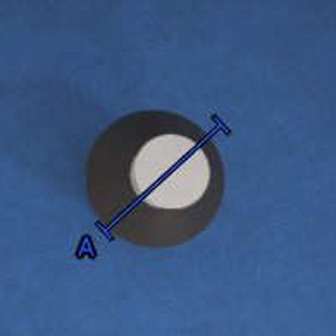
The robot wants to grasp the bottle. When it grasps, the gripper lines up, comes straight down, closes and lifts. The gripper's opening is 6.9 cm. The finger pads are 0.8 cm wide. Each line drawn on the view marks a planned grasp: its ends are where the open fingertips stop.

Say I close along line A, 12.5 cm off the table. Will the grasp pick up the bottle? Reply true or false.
true
